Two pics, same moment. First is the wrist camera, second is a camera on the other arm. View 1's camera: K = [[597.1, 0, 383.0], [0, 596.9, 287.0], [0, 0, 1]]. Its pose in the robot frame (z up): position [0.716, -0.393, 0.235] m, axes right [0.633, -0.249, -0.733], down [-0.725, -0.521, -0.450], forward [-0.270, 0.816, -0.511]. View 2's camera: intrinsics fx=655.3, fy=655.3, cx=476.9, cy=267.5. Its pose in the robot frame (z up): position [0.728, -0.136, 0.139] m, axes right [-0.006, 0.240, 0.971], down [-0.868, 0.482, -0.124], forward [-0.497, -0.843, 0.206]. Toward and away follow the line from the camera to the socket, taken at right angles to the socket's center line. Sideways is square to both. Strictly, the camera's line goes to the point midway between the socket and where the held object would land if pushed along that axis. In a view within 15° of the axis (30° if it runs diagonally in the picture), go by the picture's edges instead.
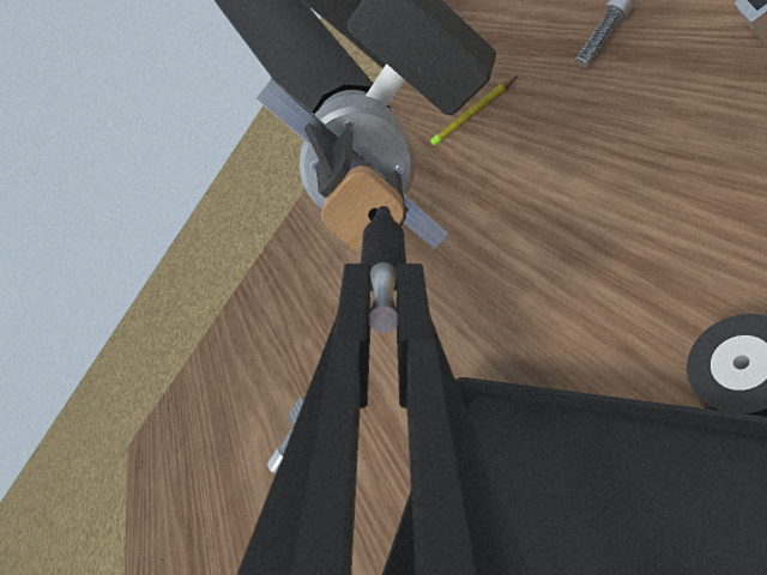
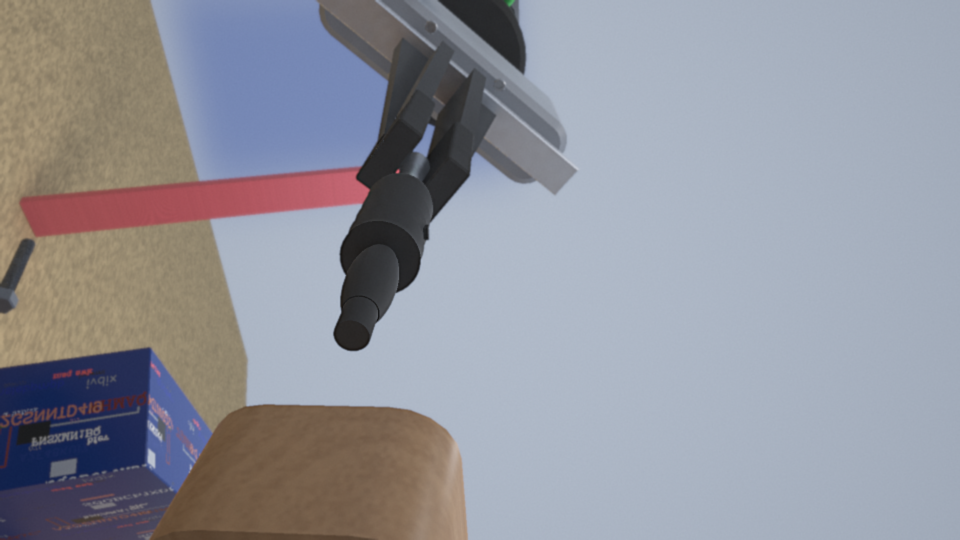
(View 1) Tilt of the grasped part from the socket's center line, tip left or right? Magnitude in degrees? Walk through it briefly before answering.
Tip at (383, 212)
50 mm back along its center line: (383, 272)
If it were straight, that would be at (384, 254)
The difference has a component of 0.7 px left
At about 3.61 px/mm, that's 0.7 / 3.61 = 0.2 mm
Its tail end leans asin(0.2 / 50) = 0° that way
Final answer: 0°
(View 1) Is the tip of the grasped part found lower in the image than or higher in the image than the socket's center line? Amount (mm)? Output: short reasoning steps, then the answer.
Tip at (383, 212), socket at (375, 215)
Gap along the axis ≈ 17.3 mm
Pushed straight in, it lands at (383, 201)
Its miss has a component of 13.5 px toward the top of the picture
Scale that way ≈ 2.57 px/mm
Offset = 13.5 / 2.57 = 5.3 mm
Final answer: Higher, 5.3 mm
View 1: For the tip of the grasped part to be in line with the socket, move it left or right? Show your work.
Tip at (383, 212), socket at (375, 215)
Gap along the axis ≈ 17.3 mm
Pushed straight in, it lands at (383, 201)
Its miss has a component of 8.0 px right
Scale that way ≈ 2.62 px/mm
Offset = 8.0 / 2.62 = 3.1 mm
Final answer: Left
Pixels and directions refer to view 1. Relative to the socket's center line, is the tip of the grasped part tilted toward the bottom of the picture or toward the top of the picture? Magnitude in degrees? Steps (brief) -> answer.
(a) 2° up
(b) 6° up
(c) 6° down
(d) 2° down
Tip at (383, 212)
50 mm back along its center line: (383, 272)
If it were straight, that would be at (384, 254)
The difference has a component of 17.6 px toward the bottom of the picture
At about 3.43 px/mm, that's 17.6 / 3.43 = 5.1 mm
Its tail end leans asin(5.1 / 50) = 6° that way, so its tip points toward the top of the picture
Final answer: b
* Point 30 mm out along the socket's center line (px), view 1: (374, 236)
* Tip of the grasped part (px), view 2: (351, 336)
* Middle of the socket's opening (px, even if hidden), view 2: (310, 471)
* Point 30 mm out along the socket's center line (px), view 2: (370, 318)
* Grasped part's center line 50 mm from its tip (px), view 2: (400, 205)
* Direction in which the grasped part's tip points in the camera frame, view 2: [-0.02, 0.42, -0.91]
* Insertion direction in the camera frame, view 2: [-0.08, 0.50, -0.86]
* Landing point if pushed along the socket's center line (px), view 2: (311, 431)
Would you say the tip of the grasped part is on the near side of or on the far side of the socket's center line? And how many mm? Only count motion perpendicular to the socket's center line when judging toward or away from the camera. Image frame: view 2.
Near side, 5.9 mm
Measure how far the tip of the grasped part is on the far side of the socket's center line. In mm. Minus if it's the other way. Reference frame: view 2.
-5.9
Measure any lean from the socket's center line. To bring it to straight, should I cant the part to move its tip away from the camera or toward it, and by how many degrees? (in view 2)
Tip away from the camera, 6°
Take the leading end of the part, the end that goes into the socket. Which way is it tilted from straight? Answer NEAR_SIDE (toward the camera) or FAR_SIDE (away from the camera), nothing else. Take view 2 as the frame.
NEAR_SIDE
